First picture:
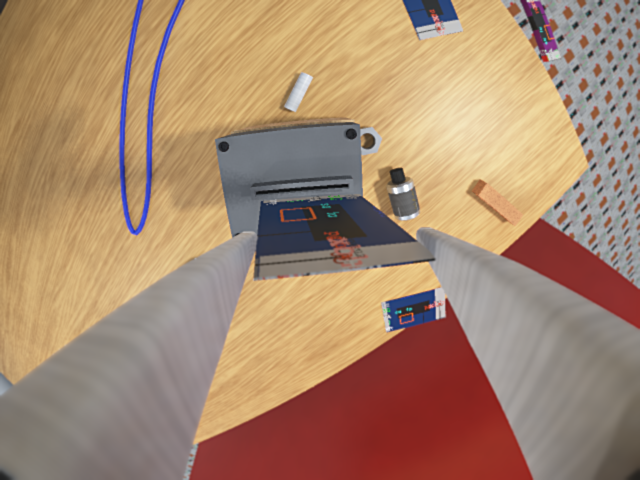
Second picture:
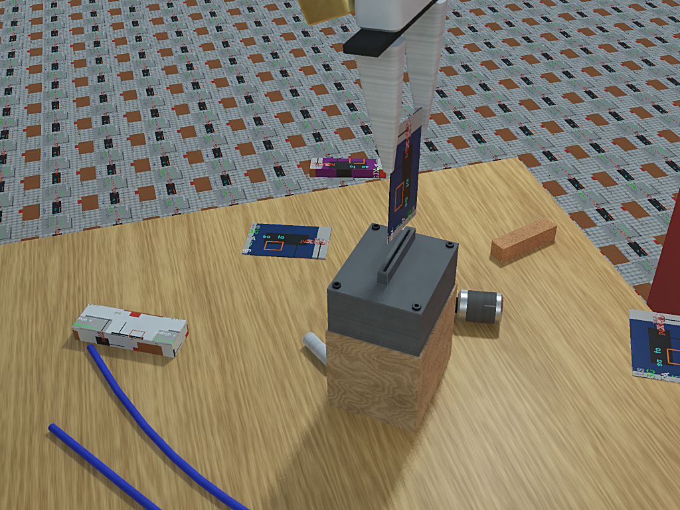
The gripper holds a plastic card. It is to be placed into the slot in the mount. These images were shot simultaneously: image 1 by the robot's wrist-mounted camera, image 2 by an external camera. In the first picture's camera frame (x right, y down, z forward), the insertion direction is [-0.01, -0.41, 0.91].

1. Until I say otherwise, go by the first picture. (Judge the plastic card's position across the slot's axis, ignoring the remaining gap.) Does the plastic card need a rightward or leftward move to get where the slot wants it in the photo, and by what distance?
Leftward, 6 mm
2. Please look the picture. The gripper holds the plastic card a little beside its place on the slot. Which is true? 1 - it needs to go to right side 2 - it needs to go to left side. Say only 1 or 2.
2
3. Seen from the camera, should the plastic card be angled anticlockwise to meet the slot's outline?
Yes
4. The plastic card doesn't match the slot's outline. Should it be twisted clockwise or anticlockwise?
anticlockwise
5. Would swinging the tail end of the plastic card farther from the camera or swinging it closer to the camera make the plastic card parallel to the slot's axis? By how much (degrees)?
4 deg farther
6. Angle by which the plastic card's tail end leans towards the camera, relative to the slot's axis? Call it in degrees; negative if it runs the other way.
4
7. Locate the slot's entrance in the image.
(301, 189)
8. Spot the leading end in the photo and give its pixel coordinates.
(311, 197)
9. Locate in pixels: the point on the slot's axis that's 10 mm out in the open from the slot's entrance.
(300, 193)
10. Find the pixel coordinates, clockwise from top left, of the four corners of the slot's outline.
(255, 191), (347, 184), (348, 187), (256, 195)
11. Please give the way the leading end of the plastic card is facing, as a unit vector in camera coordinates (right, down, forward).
[-0.16, -0.36, 0.92]
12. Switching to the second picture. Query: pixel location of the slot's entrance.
(397, 249)
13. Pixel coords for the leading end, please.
(402, 228)
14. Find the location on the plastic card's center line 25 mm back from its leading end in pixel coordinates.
(403, 198)
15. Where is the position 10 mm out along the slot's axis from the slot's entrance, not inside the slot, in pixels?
(397, 238)
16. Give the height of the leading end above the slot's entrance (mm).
15
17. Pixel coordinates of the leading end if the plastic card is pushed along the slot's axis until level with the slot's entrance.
(401, 245)
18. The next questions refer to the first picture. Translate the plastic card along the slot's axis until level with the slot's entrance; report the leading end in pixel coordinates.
(311, 190)
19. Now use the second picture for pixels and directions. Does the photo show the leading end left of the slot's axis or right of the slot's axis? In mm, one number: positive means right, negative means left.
3
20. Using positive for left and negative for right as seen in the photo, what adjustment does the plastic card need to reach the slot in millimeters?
+3 mm
